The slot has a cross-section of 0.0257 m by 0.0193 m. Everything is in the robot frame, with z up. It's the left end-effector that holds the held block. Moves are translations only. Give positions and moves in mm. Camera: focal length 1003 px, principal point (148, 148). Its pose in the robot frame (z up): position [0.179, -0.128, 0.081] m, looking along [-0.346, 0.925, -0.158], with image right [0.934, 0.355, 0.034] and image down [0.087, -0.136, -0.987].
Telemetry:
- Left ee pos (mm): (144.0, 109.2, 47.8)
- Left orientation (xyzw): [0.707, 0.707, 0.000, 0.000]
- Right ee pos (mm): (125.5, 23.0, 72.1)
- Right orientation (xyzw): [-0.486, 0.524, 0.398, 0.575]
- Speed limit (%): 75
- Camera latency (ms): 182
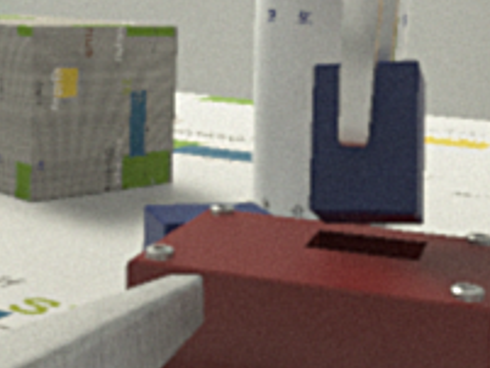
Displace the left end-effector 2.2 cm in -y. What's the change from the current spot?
(0.0, -22.0, 0.0)
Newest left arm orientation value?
[0.707, 0.707, 0.000, 0.000]
